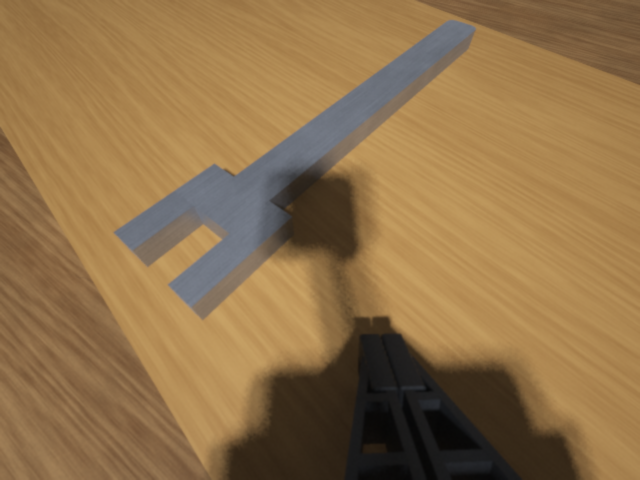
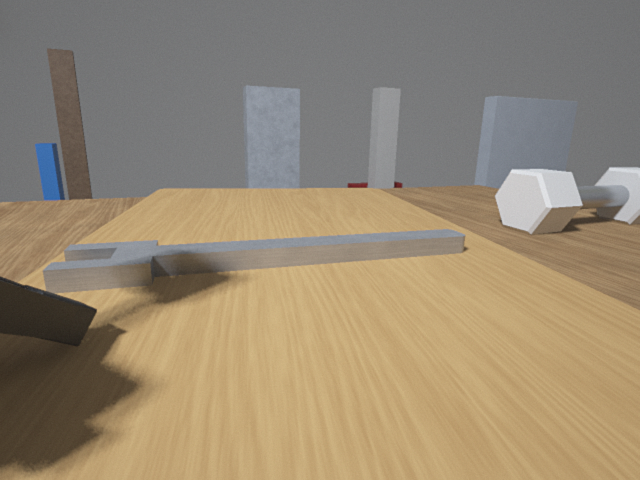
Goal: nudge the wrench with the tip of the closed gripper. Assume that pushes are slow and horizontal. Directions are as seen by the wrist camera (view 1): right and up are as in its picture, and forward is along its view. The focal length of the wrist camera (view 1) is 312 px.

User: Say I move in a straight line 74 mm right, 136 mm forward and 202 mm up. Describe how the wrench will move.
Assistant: It slides, and turns counterclockwise by about 10° (seen from above).

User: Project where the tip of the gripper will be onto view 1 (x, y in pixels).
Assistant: (440, 34)

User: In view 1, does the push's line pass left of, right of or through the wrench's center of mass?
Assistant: Right of it
